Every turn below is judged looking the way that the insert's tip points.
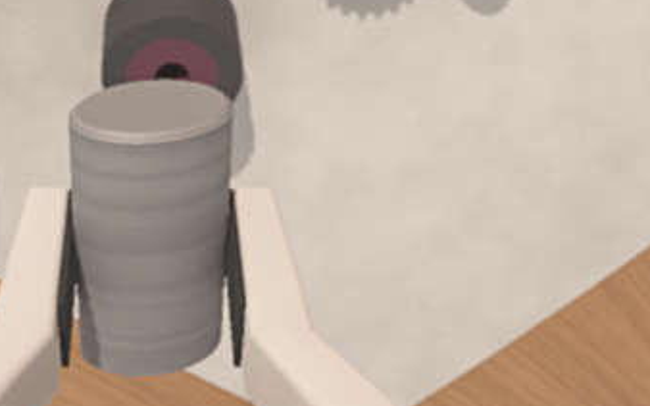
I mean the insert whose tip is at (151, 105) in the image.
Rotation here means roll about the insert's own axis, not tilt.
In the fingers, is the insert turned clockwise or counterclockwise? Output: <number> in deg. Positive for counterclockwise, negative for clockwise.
-14
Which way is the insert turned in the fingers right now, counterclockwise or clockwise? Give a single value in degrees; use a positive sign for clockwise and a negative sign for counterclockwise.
+14
